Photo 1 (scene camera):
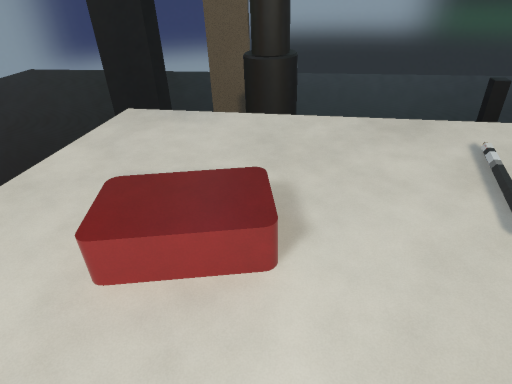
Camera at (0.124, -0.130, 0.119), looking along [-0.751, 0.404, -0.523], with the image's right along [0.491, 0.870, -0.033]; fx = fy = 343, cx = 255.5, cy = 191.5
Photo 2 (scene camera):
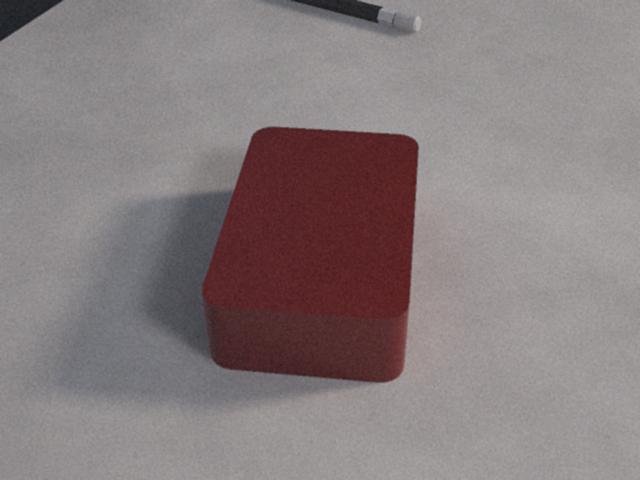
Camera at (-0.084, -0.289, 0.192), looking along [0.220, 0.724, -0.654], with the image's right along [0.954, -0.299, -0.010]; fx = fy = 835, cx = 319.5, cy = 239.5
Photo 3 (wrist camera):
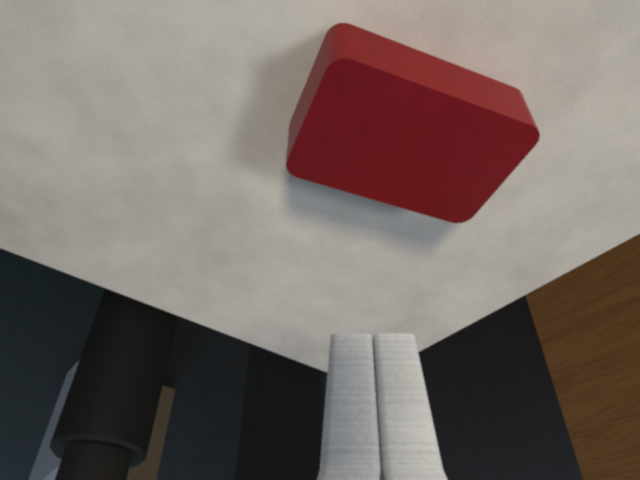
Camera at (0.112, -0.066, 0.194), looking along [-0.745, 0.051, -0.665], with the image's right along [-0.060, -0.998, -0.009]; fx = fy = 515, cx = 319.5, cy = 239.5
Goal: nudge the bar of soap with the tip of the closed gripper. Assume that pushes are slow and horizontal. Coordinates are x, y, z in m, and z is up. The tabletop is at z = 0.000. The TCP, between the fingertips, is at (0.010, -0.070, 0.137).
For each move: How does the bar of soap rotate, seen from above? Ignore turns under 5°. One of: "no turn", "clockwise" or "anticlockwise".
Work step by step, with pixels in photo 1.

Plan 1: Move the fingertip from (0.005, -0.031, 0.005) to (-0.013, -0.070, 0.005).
Center of mass: (186, 219)
Path: (311, 221) to (233, 228)
The line of the push goes through the center of mass.
That leaves almost no lever to turn it.
Answer: no turn
